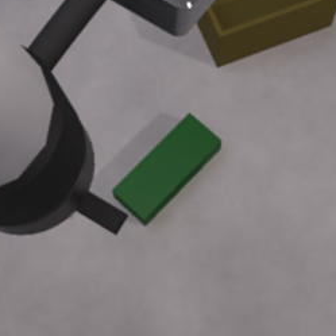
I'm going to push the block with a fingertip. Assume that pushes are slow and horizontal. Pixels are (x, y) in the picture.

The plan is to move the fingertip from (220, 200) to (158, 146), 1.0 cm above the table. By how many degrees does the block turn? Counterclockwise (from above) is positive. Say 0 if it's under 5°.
38
